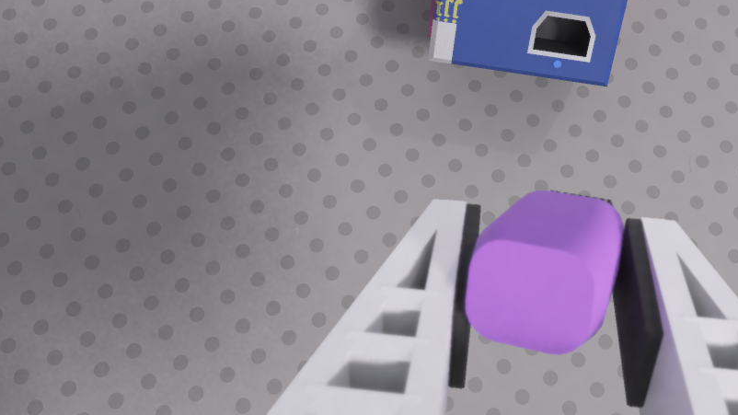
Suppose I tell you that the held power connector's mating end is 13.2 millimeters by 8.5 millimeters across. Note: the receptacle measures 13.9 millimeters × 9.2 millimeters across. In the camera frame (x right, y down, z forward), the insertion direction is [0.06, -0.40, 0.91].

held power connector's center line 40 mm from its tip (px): (528, 296)

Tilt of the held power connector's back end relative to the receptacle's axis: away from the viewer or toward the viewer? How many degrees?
toward, 20 degrees
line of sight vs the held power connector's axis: 14 degrees
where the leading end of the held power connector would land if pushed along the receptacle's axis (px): (543, 65)

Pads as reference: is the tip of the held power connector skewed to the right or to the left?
right

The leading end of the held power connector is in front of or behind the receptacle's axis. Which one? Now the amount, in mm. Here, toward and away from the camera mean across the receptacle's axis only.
behind, 6.2 mm

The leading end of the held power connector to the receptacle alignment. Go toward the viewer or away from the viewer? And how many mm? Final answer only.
toward, 6.2 mm
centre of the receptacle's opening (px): (562, 36)

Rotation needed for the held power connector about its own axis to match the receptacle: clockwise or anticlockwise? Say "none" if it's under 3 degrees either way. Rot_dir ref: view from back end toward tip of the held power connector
clockwise

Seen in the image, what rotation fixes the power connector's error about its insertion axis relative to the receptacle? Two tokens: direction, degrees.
clockwise 4

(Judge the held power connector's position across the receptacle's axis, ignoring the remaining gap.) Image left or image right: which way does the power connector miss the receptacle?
Image left

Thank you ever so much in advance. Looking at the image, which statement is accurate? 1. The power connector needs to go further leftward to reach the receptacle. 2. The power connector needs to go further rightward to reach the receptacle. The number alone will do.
2
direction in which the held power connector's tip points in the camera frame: [0.29, -0.10, 0.95]
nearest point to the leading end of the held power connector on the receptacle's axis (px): (610, 176)
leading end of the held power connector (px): (577, 221)
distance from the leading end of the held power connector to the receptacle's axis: 9.0 mm
